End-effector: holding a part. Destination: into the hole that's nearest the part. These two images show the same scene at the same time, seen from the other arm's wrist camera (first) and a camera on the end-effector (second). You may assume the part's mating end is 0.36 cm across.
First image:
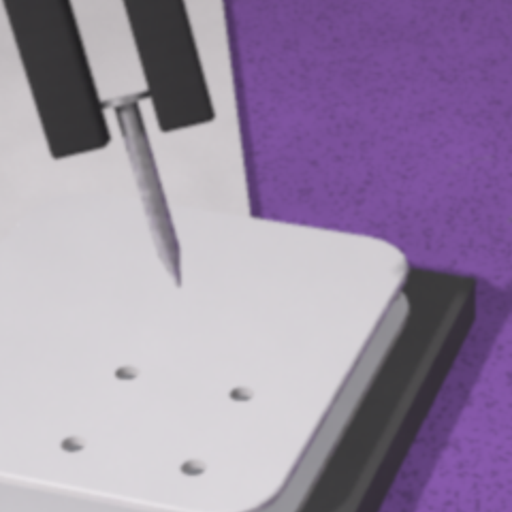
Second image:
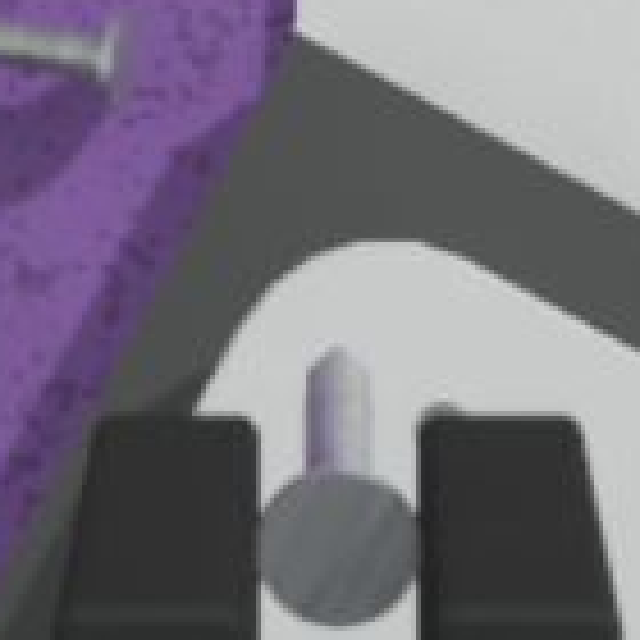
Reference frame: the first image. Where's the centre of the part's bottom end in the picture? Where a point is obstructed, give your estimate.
(179, 287)
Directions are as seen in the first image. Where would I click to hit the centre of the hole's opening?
(193, 467)
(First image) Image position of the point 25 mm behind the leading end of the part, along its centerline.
(130, 119)
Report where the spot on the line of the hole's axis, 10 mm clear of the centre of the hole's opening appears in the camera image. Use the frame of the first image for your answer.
(187, 419)
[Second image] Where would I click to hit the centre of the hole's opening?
(443, 435)
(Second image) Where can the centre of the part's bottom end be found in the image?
(338, 349)
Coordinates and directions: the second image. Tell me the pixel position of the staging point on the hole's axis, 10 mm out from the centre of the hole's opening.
(423, 428)
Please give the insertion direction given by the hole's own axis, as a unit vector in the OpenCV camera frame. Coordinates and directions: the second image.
[0.16, 0.22, 0.96]
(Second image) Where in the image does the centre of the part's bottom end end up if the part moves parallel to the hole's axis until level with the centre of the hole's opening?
(426, 389)
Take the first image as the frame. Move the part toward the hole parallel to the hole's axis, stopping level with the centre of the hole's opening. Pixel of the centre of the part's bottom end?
(202, 477)
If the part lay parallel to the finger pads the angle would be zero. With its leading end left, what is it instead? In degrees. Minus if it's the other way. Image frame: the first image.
0
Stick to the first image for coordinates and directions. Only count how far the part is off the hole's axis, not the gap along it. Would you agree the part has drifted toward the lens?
Yes
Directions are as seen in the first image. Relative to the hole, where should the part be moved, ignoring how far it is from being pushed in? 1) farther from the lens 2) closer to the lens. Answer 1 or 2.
1
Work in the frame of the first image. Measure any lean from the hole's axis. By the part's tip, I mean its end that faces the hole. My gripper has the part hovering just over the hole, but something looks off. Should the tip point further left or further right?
Further left.
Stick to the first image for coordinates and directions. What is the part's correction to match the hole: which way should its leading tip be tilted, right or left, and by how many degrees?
Left, 9 degrees
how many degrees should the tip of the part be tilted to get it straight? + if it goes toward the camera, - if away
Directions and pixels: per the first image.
-24°
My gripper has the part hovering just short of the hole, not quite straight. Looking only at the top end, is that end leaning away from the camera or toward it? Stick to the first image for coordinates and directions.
Away from the camera.
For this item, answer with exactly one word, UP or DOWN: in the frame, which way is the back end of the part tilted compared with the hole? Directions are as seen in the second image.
DOWN
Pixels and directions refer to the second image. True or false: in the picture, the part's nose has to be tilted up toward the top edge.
False
